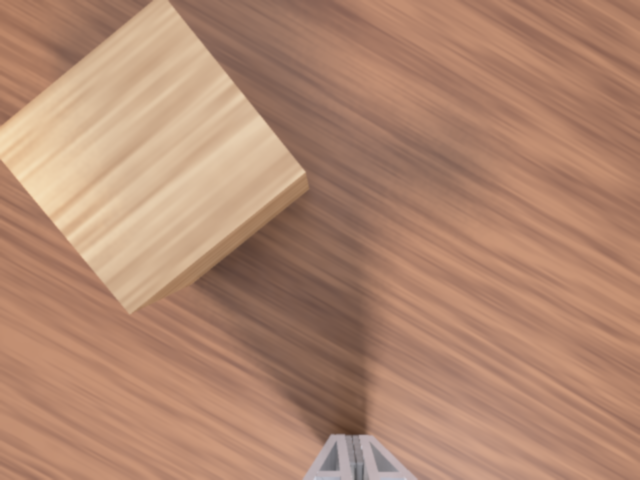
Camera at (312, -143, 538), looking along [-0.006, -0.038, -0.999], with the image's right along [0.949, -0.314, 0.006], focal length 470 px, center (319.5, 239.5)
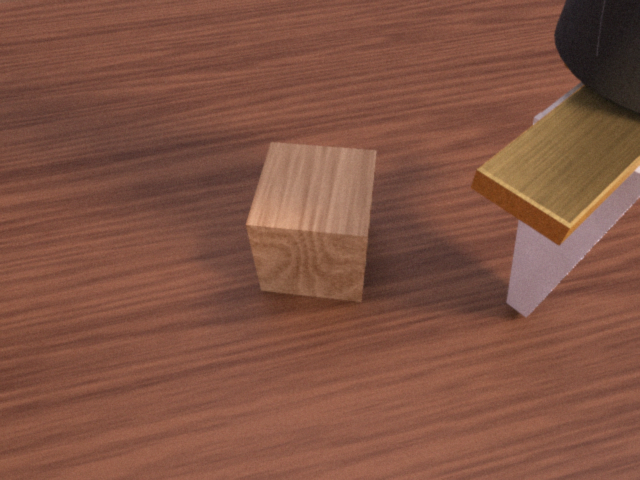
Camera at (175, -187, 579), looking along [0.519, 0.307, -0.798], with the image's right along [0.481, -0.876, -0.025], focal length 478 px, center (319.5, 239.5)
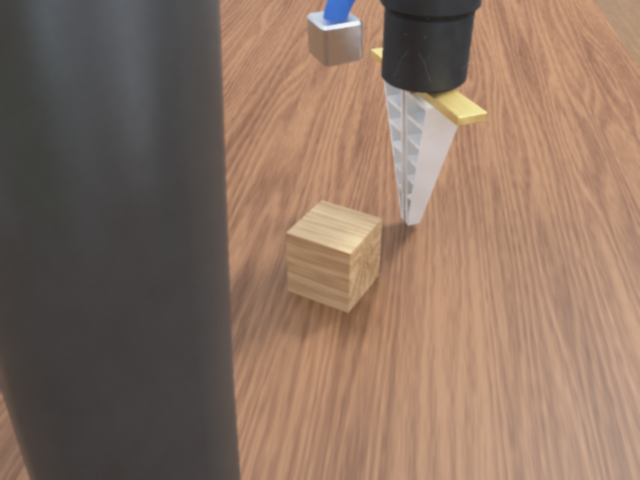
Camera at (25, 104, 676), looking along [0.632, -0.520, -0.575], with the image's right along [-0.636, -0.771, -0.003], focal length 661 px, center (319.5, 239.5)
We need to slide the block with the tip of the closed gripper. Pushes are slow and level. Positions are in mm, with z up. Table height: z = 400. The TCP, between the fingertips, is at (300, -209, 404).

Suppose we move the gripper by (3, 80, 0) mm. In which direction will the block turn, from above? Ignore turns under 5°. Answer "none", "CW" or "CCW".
CCW
